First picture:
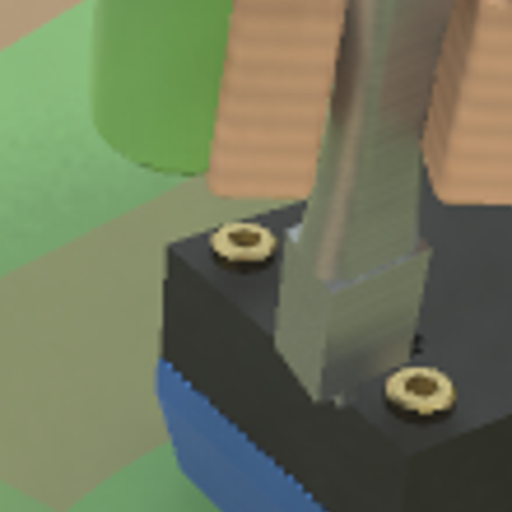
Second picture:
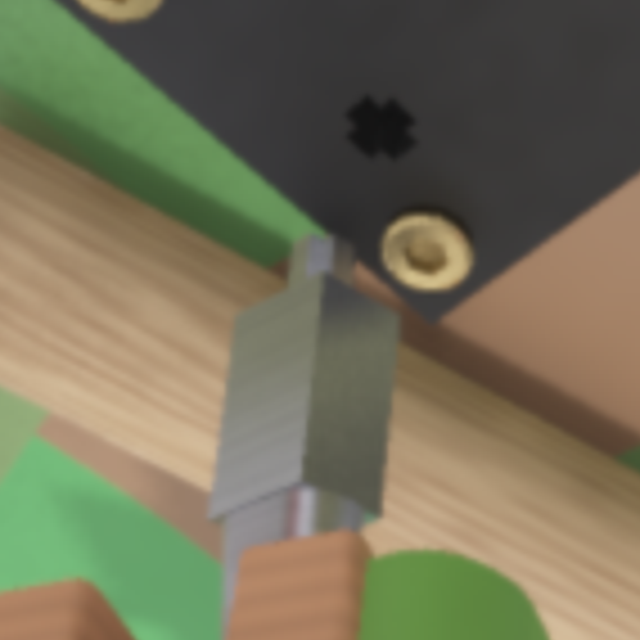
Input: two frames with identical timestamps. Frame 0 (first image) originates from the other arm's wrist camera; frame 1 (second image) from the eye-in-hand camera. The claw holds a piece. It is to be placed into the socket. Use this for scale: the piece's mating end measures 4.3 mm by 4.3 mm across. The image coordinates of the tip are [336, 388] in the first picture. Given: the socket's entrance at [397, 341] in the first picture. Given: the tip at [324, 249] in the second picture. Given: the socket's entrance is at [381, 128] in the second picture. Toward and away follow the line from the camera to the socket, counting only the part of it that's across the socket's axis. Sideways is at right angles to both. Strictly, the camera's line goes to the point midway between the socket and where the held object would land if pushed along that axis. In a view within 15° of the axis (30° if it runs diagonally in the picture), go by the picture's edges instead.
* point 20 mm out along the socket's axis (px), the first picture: [421, 157]
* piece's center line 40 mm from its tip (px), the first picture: [381, 94]
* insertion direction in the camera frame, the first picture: [-0.17, 0.72, 0.67]
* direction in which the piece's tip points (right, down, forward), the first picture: [-0.20, 0.45, 0.87]
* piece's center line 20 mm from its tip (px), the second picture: [297, 494]
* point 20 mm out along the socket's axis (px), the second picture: [330, 304]
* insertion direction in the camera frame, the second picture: [0.05, -0.71, 0.70]
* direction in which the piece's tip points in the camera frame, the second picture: [0.01, -0.91, 0.42]
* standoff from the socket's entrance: 0.9 mm
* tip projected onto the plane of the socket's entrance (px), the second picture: [327, 242]
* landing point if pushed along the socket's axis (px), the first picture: [335, 396]
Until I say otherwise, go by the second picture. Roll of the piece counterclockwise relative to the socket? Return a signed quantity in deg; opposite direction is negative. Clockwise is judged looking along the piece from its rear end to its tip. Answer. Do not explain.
-3
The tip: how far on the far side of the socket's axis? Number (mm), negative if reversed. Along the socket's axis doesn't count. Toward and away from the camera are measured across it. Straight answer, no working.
10.8
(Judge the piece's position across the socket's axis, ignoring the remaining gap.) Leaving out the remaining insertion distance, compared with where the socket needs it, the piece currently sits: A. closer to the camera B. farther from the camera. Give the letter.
B
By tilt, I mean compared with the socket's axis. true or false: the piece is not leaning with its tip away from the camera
true
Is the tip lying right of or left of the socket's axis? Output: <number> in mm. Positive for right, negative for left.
-1.4
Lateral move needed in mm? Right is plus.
1.4 mm
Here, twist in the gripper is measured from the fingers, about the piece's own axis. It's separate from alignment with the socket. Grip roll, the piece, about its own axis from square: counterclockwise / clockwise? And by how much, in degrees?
counterclockwise, 26°
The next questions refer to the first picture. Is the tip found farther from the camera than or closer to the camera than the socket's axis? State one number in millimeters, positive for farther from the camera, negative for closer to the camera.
-9.6
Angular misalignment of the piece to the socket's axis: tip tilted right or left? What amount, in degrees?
left, 2°
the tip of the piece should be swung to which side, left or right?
right
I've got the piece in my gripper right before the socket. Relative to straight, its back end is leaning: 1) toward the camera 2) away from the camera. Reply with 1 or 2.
1
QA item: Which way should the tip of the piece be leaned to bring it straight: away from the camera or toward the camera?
The tip should be leaned 20° toward the camera.
